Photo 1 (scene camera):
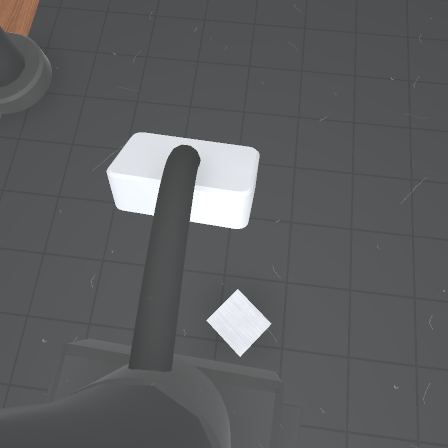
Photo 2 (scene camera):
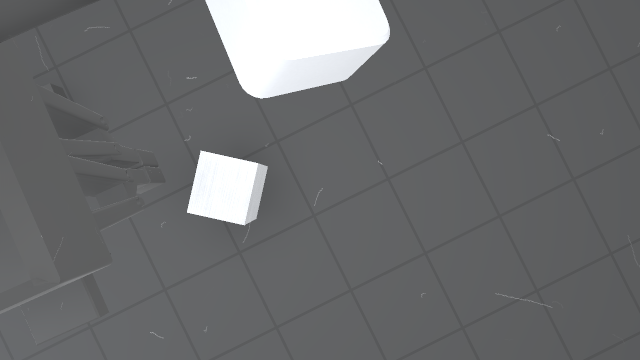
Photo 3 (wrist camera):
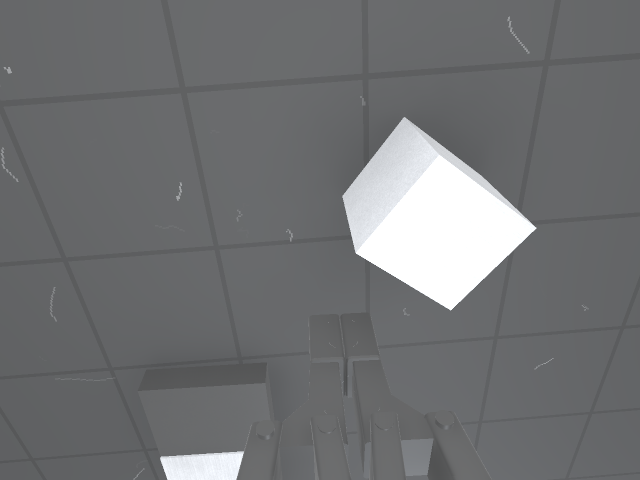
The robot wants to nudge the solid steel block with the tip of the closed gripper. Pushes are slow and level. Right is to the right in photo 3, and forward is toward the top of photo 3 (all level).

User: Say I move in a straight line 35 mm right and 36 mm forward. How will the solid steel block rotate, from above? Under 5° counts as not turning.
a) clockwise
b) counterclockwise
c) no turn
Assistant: b

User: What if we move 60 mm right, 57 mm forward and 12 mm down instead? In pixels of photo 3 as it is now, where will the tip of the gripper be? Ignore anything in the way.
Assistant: (531, 160)

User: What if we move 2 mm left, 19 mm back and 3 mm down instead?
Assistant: (333, 366)

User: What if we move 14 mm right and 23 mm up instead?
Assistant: (390, 383)
